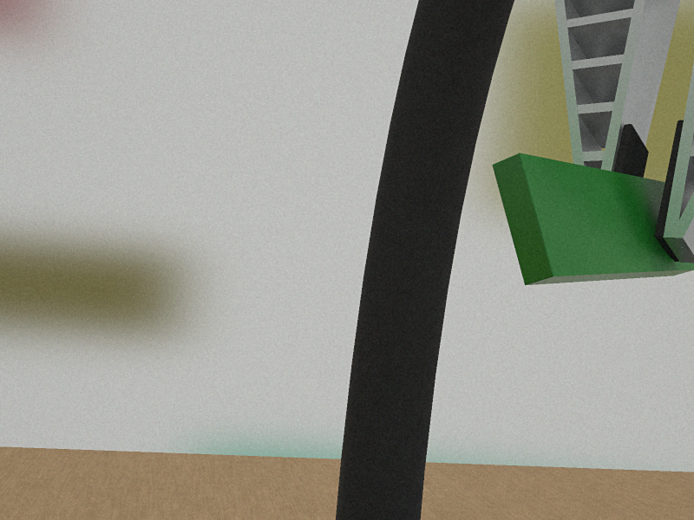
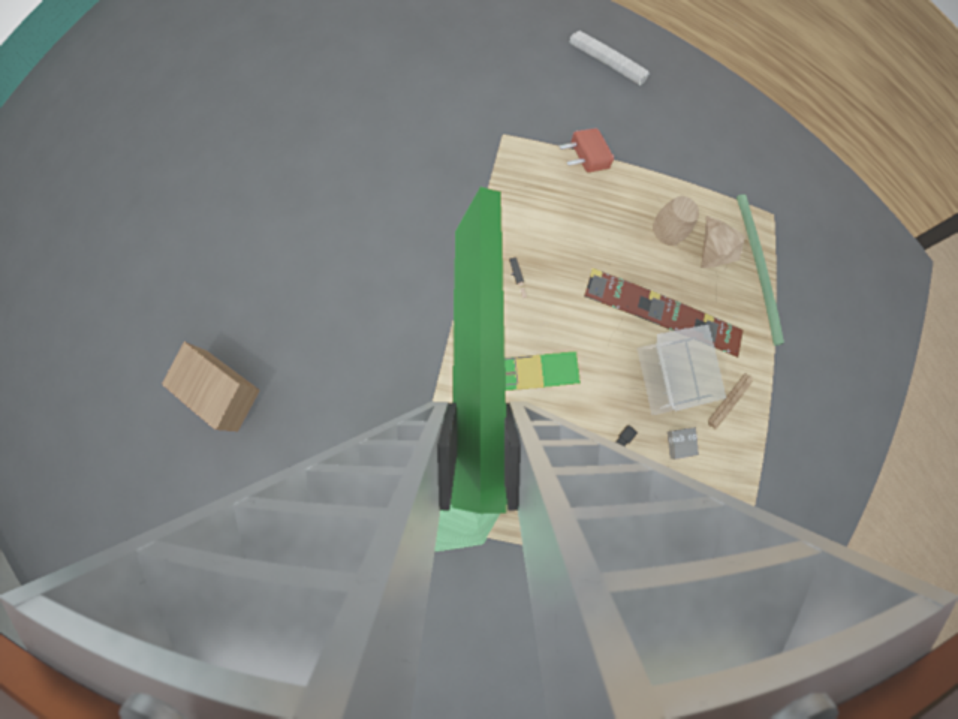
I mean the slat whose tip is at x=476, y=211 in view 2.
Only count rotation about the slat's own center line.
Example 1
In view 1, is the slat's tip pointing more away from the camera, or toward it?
toward
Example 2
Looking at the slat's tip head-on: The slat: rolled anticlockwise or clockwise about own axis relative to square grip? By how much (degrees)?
anticlockwise, 19°
